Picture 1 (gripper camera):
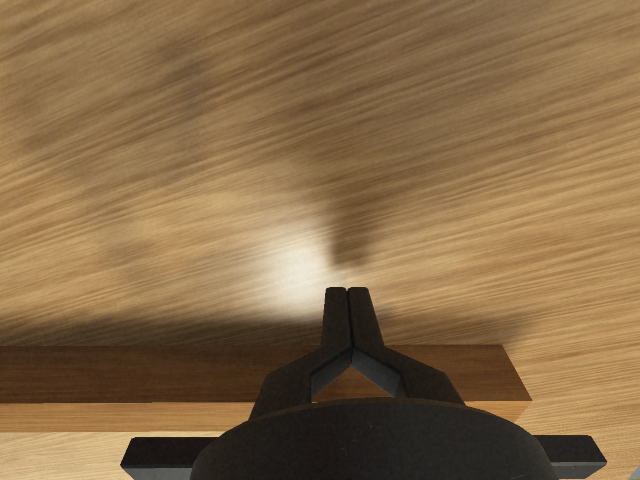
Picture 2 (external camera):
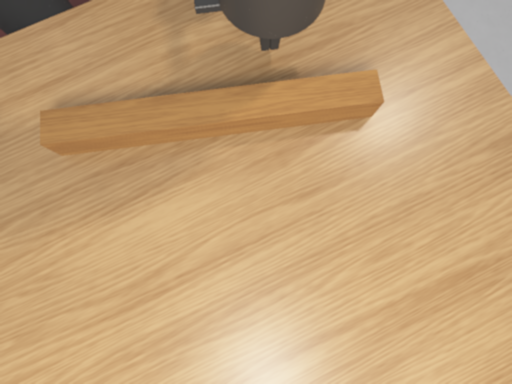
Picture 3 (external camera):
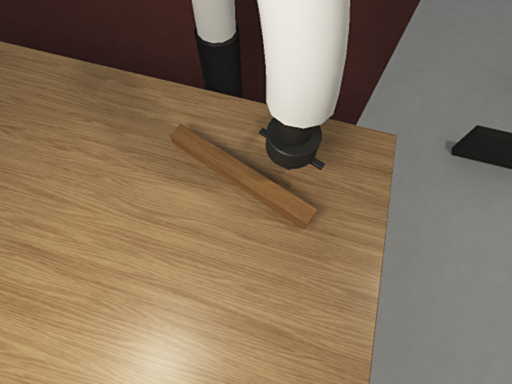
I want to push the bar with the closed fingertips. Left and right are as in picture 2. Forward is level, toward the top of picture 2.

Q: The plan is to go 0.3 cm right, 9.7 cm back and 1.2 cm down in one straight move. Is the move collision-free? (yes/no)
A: no
